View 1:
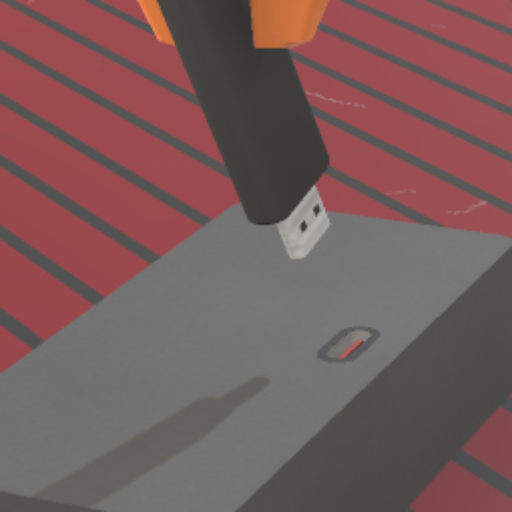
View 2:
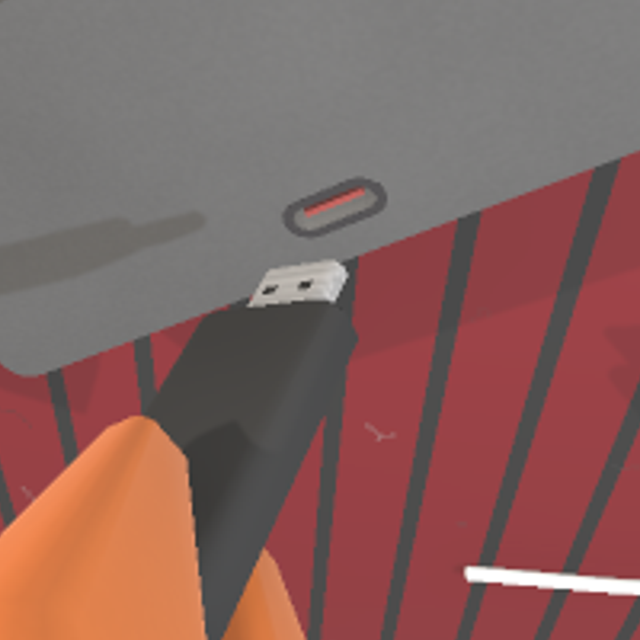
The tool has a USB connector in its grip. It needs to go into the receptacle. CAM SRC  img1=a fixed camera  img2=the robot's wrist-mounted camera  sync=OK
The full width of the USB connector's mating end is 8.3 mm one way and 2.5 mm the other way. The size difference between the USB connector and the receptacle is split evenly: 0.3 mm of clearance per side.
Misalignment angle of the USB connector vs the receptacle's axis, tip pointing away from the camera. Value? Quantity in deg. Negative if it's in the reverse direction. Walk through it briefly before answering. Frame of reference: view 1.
If it were straight, the USB connector would be seen about 69° from end-on
It's seen about 63° from end-on
Its back end leans 69 - 63 = 6° towards the camera, so its tip points away from the camera
=> +6
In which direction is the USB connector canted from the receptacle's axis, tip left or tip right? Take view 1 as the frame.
right
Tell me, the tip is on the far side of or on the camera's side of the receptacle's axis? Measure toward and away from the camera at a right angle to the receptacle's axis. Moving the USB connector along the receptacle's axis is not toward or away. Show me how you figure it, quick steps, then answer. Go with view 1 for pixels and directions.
View 1: tip at [310, 241], receptacle at [348, 344]
View 2: tip at [306, 273], receptacle at [334, 208]
Let g be the gap along the axis, d the offset away from view 1's camera, and s the offset to the right in view 1
s ≈ -4.0 mm
In view 1 it looks 12.6 mm out along the axis: 0.91 g + 0.41 d = 12.6
In view 2 it looks 5.9 mm out along the axis: 0.69 g - 0.62 d + 0.38 s = 5.9
Solving: g = 12.8 mm, d = 2.3 mm
=> far side
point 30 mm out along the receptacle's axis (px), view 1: [336, 108]
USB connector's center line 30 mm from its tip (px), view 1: [221, 19]
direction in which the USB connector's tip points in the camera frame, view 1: [0.27, 0.75, 0.61]
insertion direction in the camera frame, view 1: [0.00, 0.86, 0.51]
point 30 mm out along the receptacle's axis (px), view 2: [324, 465]
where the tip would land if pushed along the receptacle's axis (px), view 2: [312, 178]
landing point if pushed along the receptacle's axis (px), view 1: [316, 338]
